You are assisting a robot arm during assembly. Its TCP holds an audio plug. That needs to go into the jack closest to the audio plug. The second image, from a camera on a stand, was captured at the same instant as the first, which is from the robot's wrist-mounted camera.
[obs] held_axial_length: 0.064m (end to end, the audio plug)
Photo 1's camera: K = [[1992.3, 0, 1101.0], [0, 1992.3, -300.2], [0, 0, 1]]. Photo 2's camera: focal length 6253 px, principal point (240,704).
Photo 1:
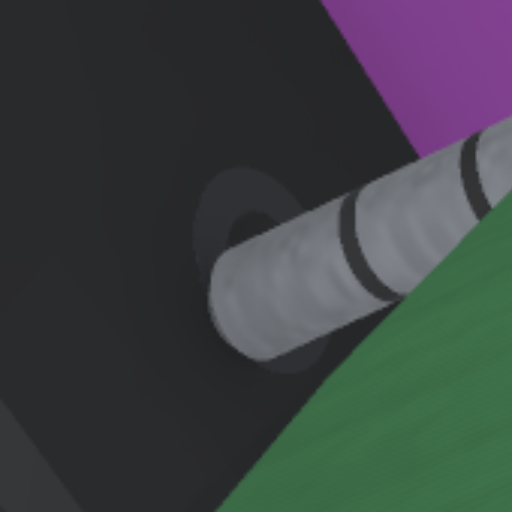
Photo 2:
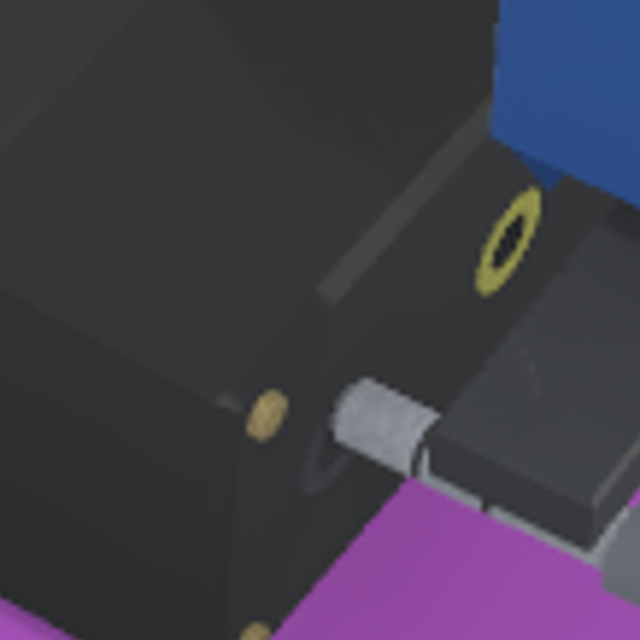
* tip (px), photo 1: (236,310)
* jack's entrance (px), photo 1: (266,268)
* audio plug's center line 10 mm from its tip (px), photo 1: (392,237)
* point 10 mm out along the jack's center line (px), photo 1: (420,200)
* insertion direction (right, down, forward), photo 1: [-0.91, 0.41, 0.09]
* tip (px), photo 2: (344,405)
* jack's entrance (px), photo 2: (338,437)
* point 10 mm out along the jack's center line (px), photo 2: (429,486)
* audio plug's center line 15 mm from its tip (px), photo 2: (484,474)
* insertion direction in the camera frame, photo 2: [-0.83, -0.47, 0.31]
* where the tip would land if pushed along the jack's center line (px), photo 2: (341,404)
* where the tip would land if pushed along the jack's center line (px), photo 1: (233,311)
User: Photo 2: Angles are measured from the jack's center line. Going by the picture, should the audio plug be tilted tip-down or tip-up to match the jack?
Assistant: tip-up
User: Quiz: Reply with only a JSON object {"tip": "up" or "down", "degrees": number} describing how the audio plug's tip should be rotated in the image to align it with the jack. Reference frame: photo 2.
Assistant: {"tip": "up", "degrees": 2.1}
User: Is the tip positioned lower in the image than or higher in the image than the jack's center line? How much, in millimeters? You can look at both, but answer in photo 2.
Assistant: higher, 3 mm
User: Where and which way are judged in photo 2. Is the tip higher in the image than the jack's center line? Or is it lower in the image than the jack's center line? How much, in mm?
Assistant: higher, 3 mm
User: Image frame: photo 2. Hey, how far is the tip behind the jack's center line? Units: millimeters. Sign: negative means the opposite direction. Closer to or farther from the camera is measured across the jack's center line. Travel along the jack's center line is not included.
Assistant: -4
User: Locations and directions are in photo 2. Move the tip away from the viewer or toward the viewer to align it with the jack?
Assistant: away
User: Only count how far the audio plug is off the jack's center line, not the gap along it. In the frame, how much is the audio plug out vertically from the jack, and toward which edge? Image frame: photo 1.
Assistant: 1 mm, toward the bottom edge
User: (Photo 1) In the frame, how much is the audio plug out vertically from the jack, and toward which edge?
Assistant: 1 mm, toward the bottom edge
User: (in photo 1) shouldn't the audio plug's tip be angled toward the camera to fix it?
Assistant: yes
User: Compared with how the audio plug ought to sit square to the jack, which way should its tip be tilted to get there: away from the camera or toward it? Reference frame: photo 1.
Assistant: Toward it
